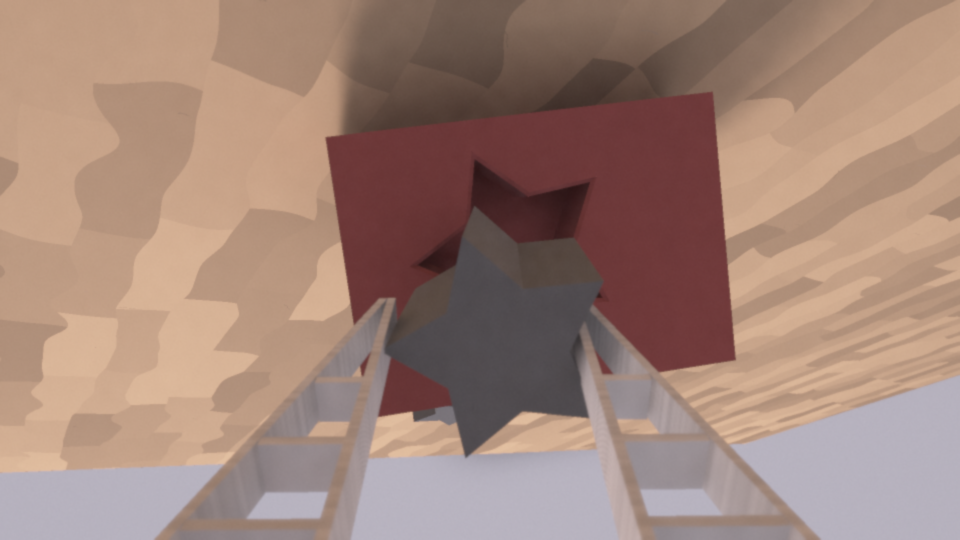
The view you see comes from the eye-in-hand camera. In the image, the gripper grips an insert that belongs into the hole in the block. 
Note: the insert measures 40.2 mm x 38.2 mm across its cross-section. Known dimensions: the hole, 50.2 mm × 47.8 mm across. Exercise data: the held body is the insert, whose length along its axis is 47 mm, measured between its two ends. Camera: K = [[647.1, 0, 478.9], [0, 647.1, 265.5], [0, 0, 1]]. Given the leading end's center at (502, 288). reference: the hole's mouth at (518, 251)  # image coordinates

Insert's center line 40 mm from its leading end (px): (501, 339)
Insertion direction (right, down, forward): [-0.11, -0.10, 0.99]
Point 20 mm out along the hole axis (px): (532, 258)
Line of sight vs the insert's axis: 13.4°
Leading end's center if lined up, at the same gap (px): (526, 255)
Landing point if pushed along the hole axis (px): (495, 282)

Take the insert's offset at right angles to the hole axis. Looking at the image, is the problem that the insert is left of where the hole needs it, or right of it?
It's left of it.

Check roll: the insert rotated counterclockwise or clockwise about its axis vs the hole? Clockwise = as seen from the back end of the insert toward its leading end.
Clockwise

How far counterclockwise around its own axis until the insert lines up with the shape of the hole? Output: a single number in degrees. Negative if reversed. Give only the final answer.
6.6

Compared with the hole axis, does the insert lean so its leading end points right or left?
Right

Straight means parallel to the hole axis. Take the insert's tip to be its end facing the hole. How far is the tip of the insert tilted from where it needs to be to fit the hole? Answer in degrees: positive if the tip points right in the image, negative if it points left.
+8.3°

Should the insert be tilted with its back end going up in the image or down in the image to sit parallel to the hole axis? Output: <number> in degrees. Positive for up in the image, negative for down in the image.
5.9

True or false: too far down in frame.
True

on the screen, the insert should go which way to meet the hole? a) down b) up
b
